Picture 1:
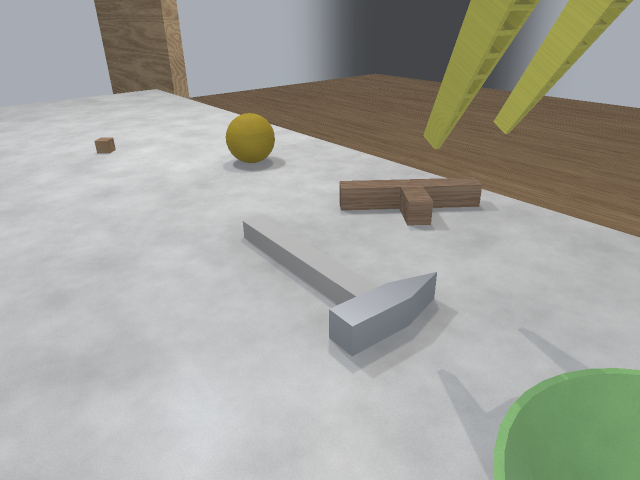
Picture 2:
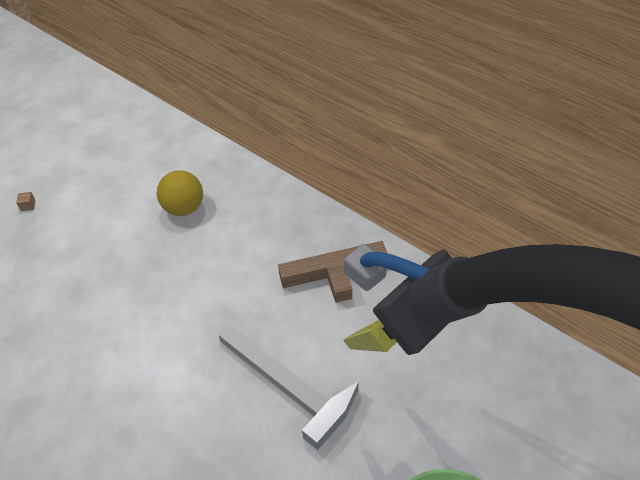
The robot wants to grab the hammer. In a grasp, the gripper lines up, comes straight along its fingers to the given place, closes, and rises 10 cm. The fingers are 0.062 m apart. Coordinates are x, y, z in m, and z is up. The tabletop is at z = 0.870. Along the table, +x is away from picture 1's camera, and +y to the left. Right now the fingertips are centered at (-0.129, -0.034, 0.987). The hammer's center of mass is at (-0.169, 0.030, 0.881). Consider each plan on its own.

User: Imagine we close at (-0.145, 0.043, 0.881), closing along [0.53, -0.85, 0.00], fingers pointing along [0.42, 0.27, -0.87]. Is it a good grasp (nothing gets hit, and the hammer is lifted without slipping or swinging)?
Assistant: Yes.

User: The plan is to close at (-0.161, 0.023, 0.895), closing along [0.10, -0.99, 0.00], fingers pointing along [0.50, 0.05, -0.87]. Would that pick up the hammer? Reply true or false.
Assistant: false

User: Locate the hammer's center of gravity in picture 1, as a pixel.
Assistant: (371, 304)
